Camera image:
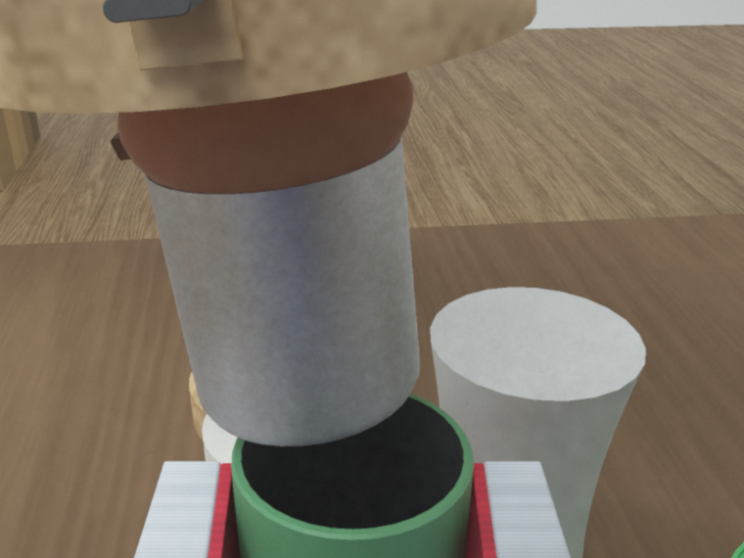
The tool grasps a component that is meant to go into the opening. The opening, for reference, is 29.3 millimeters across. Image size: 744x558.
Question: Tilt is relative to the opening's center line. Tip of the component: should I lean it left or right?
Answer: Left.
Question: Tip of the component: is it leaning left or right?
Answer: Right.
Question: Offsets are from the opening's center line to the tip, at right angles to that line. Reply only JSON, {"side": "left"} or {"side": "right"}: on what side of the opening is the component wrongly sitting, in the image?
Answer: {"side": "left"}
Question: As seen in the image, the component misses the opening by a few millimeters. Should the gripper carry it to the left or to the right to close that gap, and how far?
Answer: To the right, 5.4 mm
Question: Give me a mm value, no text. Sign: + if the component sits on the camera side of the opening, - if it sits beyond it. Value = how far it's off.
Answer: -4.0
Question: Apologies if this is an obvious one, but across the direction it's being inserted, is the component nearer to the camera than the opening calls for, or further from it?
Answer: further
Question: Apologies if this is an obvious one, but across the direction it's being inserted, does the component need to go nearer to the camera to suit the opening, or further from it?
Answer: nearer
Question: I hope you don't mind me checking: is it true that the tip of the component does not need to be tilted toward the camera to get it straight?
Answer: Yes
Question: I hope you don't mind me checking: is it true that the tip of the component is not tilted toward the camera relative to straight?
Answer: No
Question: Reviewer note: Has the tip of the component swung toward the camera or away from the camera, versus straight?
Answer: The tip has swung 2° toward the camera.
